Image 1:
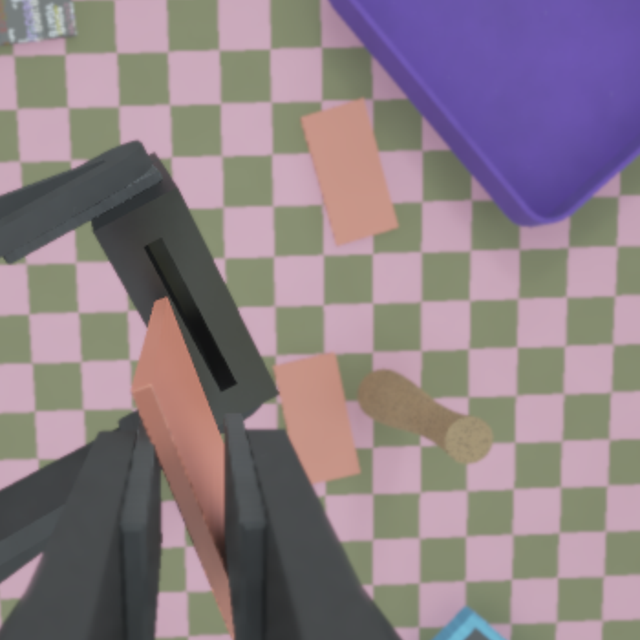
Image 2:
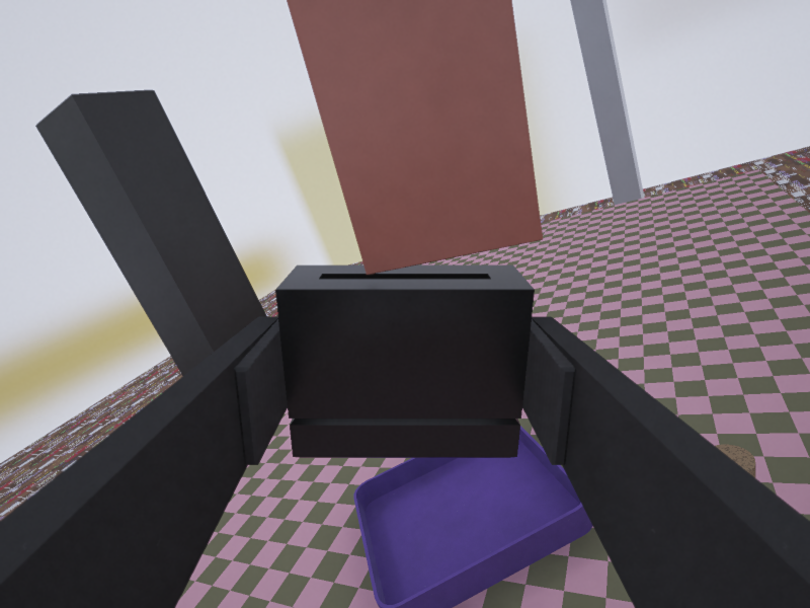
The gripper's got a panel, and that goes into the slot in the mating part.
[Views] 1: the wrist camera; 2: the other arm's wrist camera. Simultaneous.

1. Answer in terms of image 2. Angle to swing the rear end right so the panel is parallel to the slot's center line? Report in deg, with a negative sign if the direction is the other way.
14

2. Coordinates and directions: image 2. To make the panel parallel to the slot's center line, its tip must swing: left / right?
Left

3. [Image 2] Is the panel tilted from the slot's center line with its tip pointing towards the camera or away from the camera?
Away

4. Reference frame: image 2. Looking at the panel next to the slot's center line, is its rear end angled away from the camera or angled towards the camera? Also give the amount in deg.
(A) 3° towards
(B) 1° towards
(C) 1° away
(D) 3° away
A

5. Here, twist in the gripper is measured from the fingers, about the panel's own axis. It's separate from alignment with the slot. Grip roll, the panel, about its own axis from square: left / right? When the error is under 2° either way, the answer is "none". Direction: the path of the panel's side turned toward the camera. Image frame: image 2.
Right

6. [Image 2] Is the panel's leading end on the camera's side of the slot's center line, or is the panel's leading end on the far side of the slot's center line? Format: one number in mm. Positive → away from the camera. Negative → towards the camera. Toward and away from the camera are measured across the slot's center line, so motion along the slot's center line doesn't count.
-5.0

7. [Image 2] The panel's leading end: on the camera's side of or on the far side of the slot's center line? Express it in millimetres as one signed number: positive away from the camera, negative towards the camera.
-5.0

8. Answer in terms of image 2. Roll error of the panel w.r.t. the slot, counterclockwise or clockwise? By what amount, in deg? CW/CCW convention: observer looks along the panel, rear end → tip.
6° clockwise
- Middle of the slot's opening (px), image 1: (192, 318)
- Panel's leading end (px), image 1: (191, 378)
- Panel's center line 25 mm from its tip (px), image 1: (192, 415)
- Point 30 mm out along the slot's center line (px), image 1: (221, 384)
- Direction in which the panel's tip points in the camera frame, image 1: [-0.02, -0.27, 0.96]
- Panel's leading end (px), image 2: (451, 256)
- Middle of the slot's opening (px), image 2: (405, 276)
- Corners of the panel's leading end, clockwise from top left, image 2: (369, 271), (540, 236), (543, 240), (366, 275)
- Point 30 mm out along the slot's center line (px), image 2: (405, 116)
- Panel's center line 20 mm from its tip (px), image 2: (428, 146)
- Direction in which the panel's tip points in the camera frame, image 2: [0.24, 0.90, 0.37]
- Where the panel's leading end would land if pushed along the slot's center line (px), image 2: (450, 284)
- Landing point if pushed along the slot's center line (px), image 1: (187, 367)
